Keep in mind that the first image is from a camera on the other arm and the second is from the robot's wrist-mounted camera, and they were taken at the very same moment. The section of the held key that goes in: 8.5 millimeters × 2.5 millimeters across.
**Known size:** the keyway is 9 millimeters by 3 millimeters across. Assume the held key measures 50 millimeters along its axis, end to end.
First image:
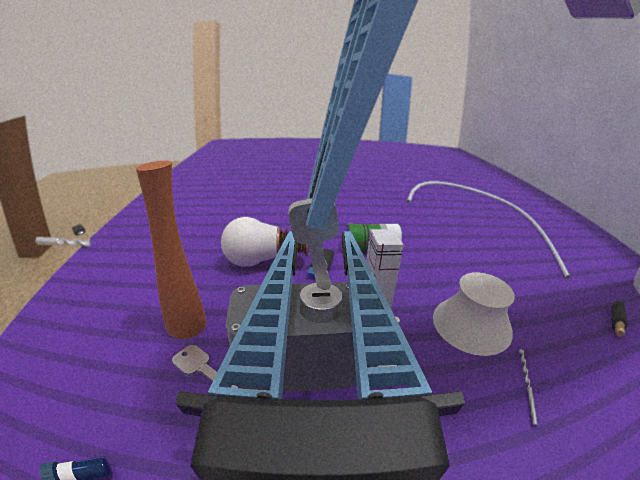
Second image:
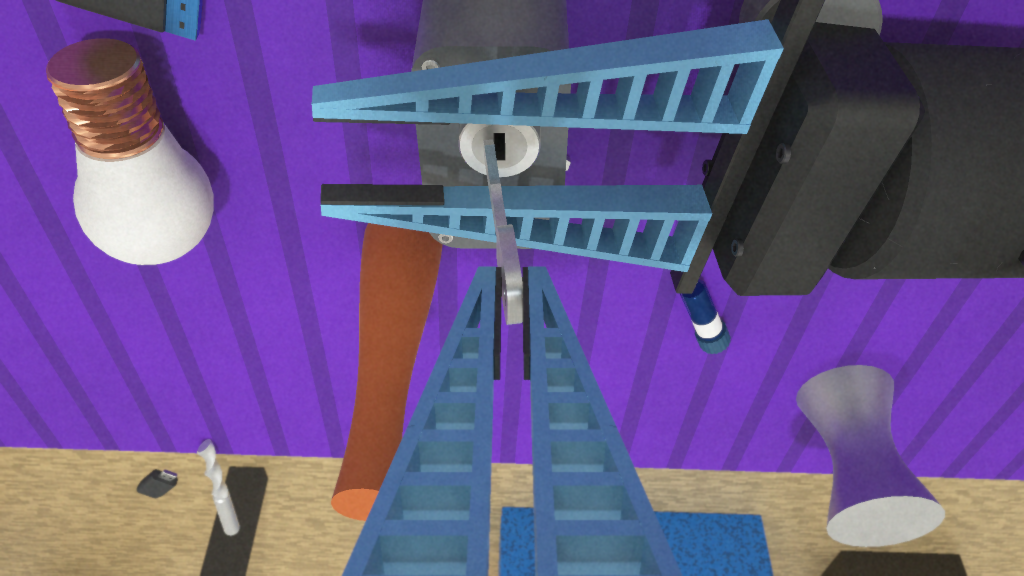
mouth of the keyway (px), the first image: (321, 294)
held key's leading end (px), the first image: (326, 287)
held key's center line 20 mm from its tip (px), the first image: (320, 257)
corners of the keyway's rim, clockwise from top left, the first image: (311, 293), (329, 292), (330, 296), (312, 297)
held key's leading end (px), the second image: (488, 143)
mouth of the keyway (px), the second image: (499, 146)
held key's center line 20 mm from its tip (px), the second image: (498, 206)
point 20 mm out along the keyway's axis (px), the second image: (497, 198)
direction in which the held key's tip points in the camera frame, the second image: [-0.14, -0.85, 0.50]
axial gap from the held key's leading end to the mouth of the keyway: 2.0 mm
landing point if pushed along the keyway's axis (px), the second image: (488, 138)
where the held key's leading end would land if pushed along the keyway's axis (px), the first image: (326, 291)
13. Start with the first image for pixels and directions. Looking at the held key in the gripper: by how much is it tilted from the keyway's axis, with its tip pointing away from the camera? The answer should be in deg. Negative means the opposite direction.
+10.4
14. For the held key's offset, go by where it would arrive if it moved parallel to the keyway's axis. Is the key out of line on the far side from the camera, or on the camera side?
On the far side from the camera, 3.2 mm.
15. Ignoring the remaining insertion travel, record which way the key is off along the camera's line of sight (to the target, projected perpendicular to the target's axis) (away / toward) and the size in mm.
Away, 3.2 mm
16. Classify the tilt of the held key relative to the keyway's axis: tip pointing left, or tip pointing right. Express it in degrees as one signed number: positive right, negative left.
+9.7
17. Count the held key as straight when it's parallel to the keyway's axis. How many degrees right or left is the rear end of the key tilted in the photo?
9.7° left.
